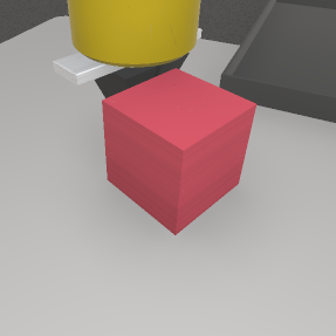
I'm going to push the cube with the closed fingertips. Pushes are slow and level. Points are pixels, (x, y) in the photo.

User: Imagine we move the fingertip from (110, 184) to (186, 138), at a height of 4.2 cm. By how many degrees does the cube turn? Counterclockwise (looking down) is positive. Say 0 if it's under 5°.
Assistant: 20
